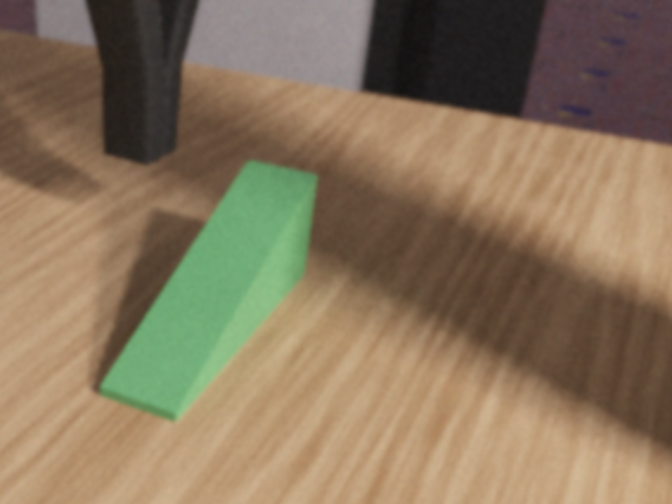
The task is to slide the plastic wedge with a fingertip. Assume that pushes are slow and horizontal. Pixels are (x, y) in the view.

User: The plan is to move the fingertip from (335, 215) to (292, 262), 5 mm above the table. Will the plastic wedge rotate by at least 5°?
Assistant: No.
